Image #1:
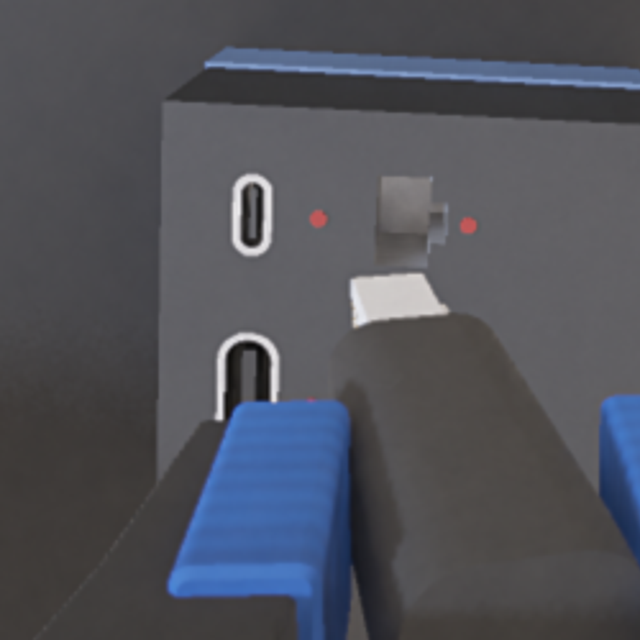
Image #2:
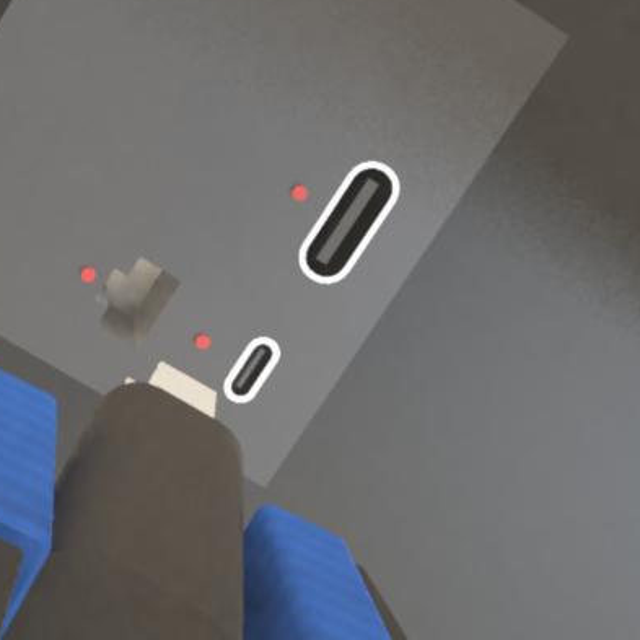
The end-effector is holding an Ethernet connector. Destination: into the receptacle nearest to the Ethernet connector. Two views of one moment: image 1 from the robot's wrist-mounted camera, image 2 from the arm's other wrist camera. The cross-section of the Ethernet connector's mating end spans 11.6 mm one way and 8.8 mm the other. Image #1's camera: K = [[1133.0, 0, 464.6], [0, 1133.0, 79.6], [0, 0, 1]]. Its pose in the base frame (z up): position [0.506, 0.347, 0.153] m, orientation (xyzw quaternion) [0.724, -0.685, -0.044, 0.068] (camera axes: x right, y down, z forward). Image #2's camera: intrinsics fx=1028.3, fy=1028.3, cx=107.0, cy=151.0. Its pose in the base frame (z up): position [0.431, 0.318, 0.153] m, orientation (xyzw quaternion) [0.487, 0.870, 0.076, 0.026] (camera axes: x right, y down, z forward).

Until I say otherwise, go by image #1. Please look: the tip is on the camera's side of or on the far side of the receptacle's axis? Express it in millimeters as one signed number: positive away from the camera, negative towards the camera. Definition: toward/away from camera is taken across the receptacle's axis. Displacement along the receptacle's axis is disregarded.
-0.5
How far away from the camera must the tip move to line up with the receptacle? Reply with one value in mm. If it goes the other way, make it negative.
0.5
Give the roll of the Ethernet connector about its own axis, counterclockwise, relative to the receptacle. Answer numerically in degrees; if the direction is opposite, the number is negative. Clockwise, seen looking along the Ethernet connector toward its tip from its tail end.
3
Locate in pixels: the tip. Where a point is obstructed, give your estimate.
(387, 333)
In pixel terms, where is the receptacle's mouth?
(402, 222)
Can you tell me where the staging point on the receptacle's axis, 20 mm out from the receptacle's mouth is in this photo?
(398, 272)
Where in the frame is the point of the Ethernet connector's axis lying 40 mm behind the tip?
(487, 583)
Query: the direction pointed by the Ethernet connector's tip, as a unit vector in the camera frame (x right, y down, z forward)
[-0.22, -0.17, 0.96]
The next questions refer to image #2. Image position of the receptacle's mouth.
(138, 303)
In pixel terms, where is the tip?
(162, 422)
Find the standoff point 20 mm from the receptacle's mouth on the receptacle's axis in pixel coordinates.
(148, 352)
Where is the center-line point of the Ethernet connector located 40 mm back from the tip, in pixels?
(115, 612)
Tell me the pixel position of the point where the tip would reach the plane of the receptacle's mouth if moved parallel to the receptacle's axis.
(139, 308)
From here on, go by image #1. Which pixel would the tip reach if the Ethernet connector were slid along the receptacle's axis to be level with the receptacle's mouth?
(399, 218)
